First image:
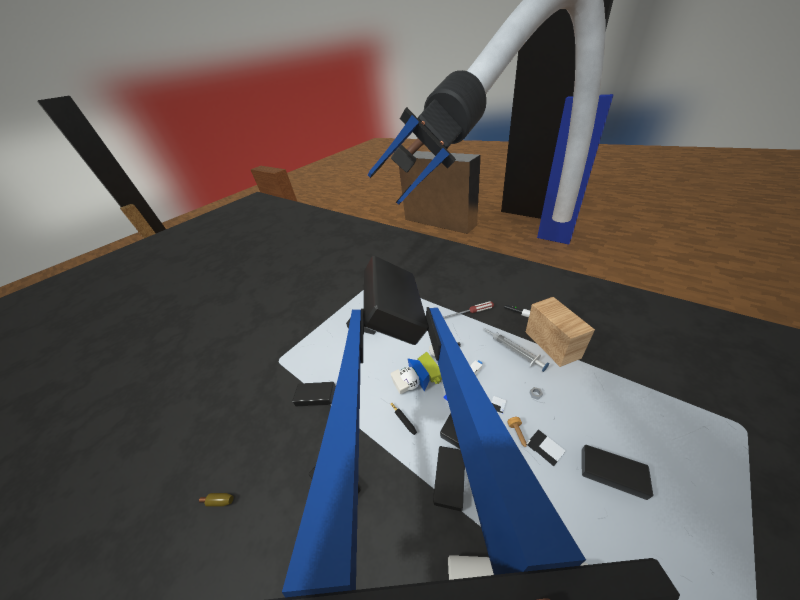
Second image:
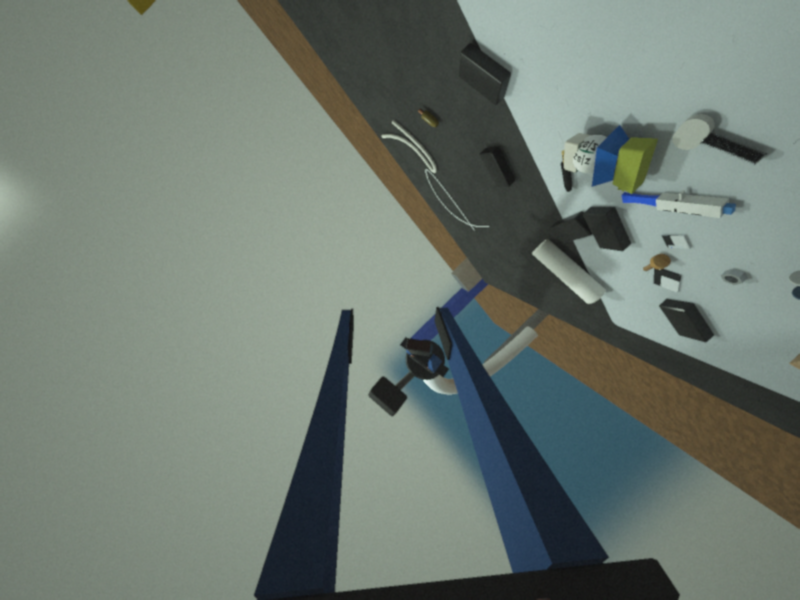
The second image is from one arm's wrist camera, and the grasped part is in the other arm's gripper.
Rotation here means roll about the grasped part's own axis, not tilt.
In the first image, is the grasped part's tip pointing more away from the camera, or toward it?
away
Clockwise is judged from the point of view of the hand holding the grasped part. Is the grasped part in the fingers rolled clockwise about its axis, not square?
yes
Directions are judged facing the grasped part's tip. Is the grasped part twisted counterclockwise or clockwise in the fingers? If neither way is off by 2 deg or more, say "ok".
counterclockwise
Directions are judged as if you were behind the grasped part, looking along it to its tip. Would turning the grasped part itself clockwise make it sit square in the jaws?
no
